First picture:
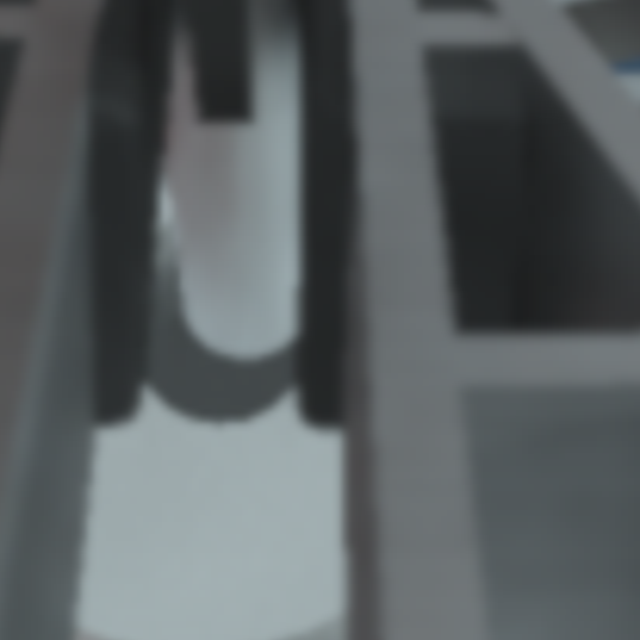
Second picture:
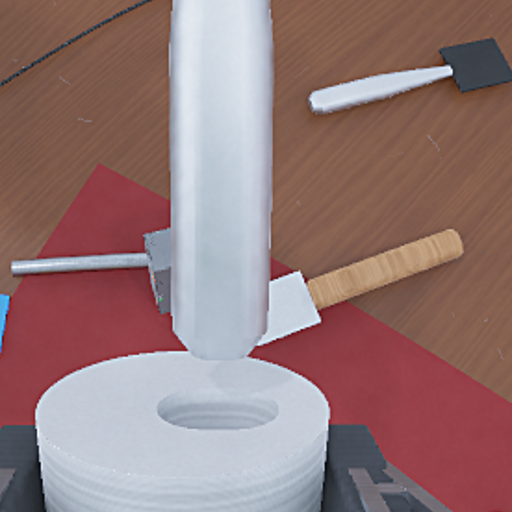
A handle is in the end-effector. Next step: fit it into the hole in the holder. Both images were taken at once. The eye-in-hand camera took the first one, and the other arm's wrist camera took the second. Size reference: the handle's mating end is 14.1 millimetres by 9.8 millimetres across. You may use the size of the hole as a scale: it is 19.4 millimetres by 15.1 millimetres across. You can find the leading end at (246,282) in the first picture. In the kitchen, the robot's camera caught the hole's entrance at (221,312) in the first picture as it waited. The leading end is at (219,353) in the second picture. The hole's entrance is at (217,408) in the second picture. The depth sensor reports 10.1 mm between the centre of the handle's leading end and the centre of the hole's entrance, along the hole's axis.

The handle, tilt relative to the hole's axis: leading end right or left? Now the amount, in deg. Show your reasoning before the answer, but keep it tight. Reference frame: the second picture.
Leading end at (219,353)
30 mm back along its center line: (221,151)
If it were straight, that would be at (221,151)
The difference has a component of 0.0 px left
At about 7.26 px/mm, that's 0.0 / 7.26 = 0.0 mm
Its back end leans asin(0.0 / 30) = 0° that way
Answer: 0°
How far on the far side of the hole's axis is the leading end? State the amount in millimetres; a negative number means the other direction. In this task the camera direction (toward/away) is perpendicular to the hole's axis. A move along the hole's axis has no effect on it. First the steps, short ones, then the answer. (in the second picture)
The second picture: leading end at (219,353), hole at (217,408)
The first picture: leading end at (246,282), hole at (221,312)
Let g be the gap along the axis, d the offset away from the second picture's camera, and s the offset to the right in the second picture
s ≈ 0.2 mm
In the second picture it looks 8.2 mm out along the axis: 0.91 g + 0.43 d = 8.2
In the first picture it looks 2.1 mm across the axis (right is positive): -0.99 d + 0.13 s = 2.1
Solving: g = 10.0 mm, d = -2.1 mm
Answer: -2.1
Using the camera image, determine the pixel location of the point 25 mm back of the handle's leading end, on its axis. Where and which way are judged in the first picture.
(243,198)
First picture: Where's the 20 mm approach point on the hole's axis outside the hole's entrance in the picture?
(217,253)
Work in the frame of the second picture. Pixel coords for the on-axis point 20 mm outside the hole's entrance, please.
(219,285)
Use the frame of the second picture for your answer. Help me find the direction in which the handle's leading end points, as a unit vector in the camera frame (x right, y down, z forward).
[0.00, 0.92, 0.40]
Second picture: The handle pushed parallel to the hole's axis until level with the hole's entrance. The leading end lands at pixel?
(219,413)
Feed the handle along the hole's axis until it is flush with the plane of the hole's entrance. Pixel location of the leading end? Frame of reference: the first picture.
(247,311)
